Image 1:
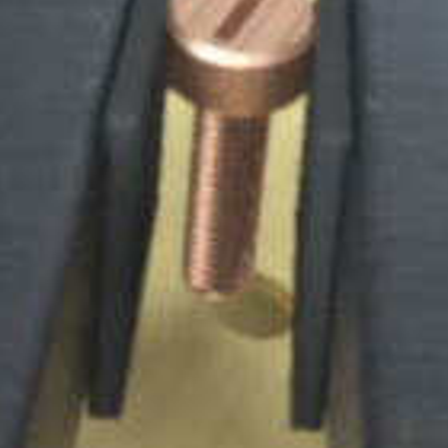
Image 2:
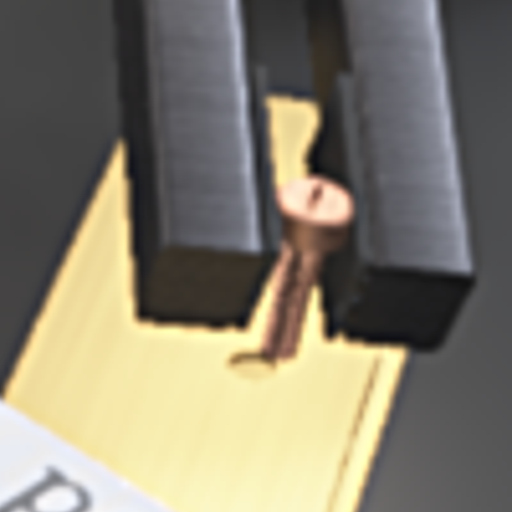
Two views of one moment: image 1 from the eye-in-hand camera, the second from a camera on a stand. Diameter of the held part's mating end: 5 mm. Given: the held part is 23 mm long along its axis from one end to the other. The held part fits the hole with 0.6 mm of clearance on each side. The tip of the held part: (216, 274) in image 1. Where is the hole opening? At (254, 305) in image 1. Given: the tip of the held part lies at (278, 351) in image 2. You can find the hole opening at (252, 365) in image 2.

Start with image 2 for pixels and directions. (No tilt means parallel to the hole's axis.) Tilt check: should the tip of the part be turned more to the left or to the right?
right
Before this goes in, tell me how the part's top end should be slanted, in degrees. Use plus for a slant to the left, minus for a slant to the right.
+9°
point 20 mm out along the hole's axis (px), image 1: (329, 95)
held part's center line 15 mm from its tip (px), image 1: (233, 110)
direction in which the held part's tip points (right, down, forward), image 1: [-0.14, 0.79, 0.60]
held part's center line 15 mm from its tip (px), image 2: (301, 254)
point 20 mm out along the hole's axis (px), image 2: (257, 235)
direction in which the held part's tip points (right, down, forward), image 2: [-0.10, 0.87, 0.49]
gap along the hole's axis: 2.1 mm
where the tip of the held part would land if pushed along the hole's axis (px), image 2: (277, 364)
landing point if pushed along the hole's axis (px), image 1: (209, 295)
